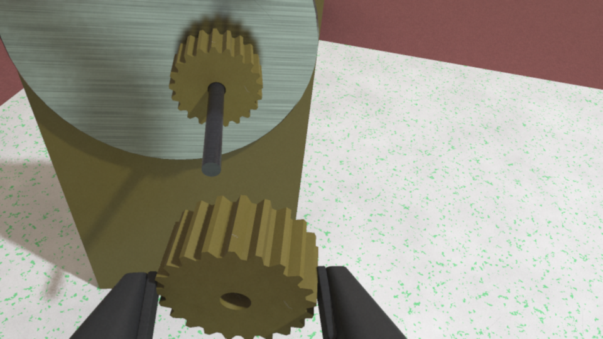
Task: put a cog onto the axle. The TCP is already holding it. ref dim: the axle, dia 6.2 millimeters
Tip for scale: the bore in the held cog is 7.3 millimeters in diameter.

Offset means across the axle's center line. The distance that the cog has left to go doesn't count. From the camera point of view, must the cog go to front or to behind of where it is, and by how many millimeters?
To behind, 6.8 mm
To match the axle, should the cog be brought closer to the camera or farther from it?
Farther
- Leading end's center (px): x=245, y=246
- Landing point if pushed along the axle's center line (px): x=244, y=154
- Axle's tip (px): x=211, y=169
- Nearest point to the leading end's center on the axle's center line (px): x=204, y=262
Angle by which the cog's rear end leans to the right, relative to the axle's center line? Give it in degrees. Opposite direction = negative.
-9
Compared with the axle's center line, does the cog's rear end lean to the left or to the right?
Left
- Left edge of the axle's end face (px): x=201, y=169
